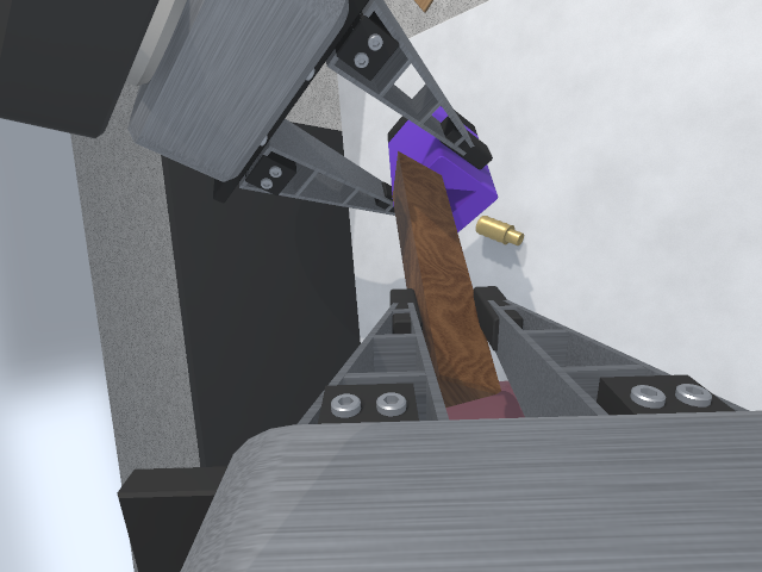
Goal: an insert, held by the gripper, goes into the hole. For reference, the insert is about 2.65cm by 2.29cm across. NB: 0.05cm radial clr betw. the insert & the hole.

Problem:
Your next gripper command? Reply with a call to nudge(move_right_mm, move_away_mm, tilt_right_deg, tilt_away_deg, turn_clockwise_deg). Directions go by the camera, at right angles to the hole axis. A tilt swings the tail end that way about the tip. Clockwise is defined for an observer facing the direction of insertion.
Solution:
nudge(14.7, 21.8, -2, -2, -27)
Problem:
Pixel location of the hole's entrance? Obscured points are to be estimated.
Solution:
[445, 201]
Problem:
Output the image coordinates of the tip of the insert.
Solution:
[410, 173]
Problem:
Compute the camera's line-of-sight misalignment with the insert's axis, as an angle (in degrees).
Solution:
38 deg
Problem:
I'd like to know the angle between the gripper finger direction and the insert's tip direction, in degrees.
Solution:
33 deg
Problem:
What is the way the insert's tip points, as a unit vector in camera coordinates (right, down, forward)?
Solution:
[-0.08, -0.77, 0.63]
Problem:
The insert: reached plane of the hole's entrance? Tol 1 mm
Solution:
yes
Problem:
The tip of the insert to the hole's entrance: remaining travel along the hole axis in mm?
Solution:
0.8 mm
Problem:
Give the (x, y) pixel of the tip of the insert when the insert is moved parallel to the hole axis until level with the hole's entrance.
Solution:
[410, 172]
